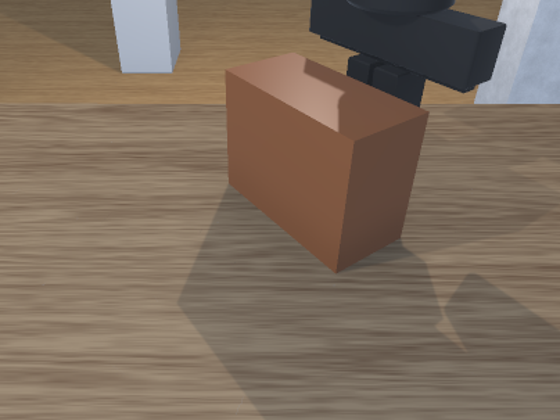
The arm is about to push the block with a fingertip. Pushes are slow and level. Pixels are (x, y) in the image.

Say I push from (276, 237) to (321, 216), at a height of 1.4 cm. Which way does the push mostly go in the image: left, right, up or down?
right

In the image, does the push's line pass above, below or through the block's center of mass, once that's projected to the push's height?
Below it

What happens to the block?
It slides, and turns counterclockwise by about 10° (seen from above).
